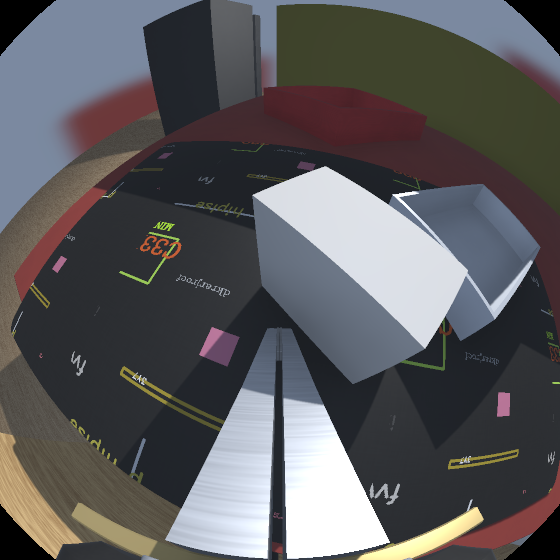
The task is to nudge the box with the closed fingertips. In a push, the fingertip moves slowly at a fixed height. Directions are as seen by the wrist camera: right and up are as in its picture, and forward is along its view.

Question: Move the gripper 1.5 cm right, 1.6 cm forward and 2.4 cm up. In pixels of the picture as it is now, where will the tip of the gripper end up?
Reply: (301, 291)

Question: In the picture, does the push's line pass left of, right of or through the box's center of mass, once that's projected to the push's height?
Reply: Left of it

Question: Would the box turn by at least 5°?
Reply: Yes.
